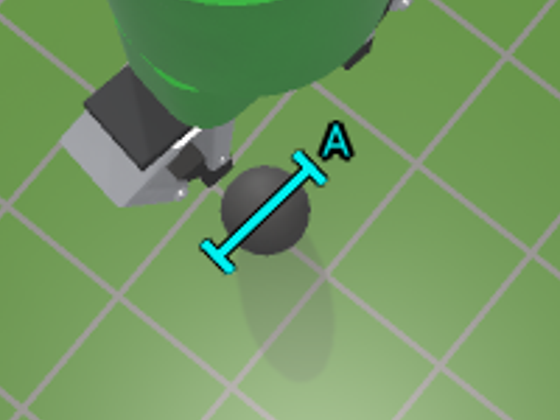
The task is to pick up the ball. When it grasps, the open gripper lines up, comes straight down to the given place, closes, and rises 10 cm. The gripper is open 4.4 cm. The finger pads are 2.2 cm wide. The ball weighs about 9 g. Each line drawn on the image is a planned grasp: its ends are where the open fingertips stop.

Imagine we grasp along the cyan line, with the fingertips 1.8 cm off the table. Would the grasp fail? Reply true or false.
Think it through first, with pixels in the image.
Open fingertips: (217, 256) and (309, 168)
Way in: clear.
The fingers overlap it by 1.3 cm from their tips.
Width at the pads: 2.9 cm
Once gripped, the pads press on it about 10° from head-on.
Weight: about 9 g
Center of mass: (265, 210), 0.1 cm horizontally from the middle of where it's gripped
The pads can hold that.
Answer: false
